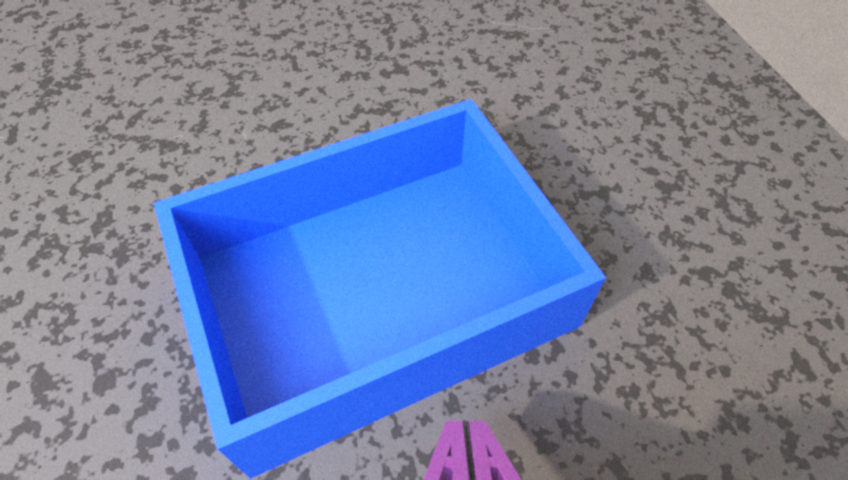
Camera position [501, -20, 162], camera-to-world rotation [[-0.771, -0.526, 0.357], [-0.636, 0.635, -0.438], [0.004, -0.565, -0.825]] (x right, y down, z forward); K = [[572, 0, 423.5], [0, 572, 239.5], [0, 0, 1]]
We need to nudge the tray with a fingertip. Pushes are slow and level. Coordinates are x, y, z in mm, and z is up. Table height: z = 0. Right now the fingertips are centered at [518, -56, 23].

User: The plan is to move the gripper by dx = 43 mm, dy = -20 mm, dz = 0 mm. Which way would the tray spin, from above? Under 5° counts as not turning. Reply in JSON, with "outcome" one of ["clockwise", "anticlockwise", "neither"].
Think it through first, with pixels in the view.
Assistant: The push goes from [465, 435] to [385, 279].
In the view, it goes mostly up.
The center of mass is at [374, 274]. Projected to the push's height, it's at [371, 251].
The push's line passes through the center of mass.
Pushing up, through the center of mass, slides it with almost no turn.
Answer: {"outcome": "neither"}
